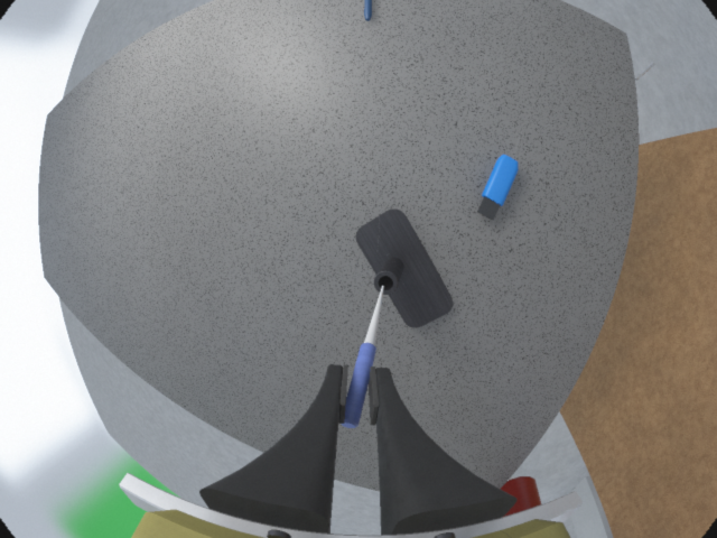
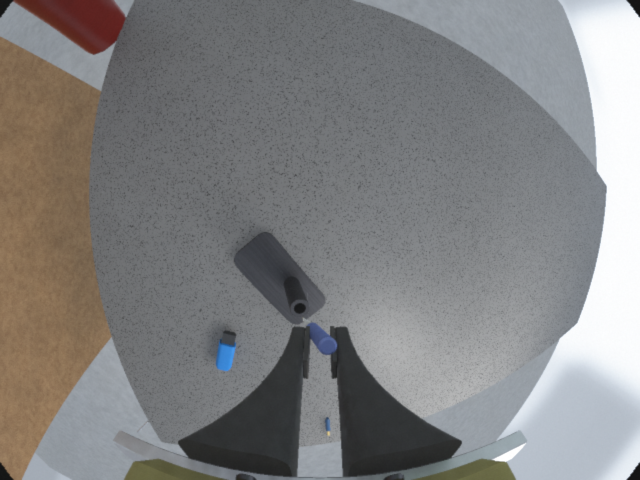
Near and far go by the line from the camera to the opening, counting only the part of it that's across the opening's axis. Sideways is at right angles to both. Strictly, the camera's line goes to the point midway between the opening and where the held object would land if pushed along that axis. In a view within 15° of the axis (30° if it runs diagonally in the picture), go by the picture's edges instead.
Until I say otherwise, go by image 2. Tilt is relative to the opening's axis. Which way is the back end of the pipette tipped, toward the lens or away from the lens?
Toward the lens

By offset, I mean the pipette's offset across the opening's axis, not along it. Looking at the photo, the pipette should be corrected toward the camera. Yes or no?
Yes
